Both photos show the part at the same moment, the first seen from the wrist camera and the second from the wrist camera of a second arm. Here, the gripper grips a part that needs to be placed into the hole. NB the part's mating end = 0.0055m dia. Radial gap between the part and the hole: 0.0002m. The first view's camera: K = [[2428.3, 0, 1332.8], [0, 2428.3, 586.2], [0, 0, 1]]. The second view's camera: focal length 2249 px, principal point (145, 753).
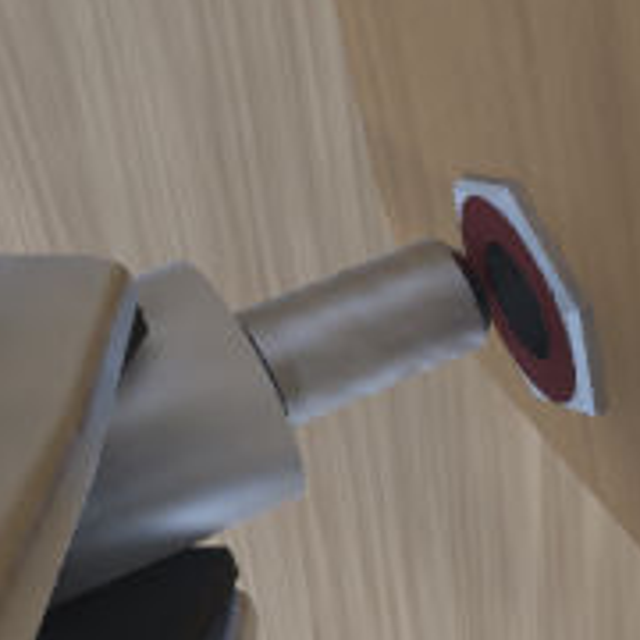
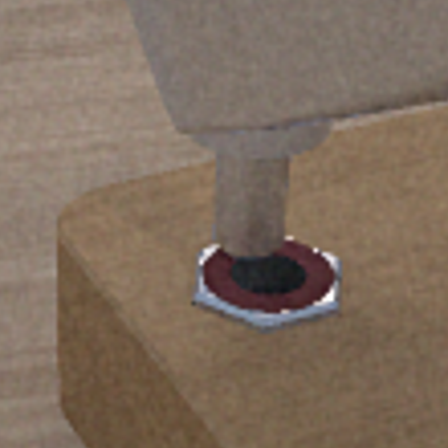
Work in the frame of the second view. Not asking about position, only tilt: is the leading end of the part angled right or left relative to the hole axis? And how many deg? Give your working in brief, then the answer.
Leading end at (247, 246)
10 mm back along its center line: (255, 129)
If it were straight, that would be at (254, 128)
The difference has a component of 1.1 px right
At about 13.64 px/mm, that's 1.1 / 13.64 = 0.1 mm
Its tail end leans asin(0.1 / 10) = 1° that way, so its leading end points left
Answer: left, 1°
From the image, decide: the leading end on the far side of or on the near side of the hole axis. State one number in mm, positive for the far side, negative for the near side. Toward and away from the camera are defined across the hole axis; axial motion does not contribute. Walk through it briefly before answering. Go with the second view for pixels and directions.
The second view: leading end at (247, 246), hole at (268, 274)
The first view: leading end at (469, 286), hole at (518, 300)
Let g be the gap along the axis, d the offset away from the second view's camera, and s the offset to the right in the second view
s ≈ -1.7 mm
In the second view it looks 2.0 mm out along the axis: 0.84 g + 0.55 d = 2.0
In the first view it looks -1.4 mm across the axis (down is positive): -0.95 d - 0.32 s = -1.4
Solving: g = 1.0 mm, d = 2.0 mm
Answer: 2.0
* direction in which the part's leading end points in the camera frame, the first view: [0.74, -0.44, 0.51]
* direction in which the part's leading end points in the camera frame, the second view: [-0.02, 0.69, 0.72]
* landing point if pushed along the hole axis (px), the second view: (246, 258)
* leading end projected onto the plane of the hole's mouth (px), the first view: (491, 278)
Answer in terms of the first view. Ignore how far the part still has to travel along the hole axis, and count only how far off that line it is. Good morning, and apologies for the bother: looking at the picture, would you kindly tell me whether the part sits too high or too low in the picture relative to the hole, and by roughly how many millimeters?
Too high, by 1.4 mm
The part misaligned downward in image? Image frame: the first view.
No
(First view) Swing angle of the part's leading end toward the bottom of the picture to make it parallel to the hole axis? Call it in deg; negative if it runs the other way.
1
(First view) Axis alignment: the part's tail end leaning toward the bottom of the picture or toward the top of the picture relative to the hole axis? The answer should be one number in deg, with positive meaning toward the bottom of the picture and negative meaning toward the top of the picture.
1
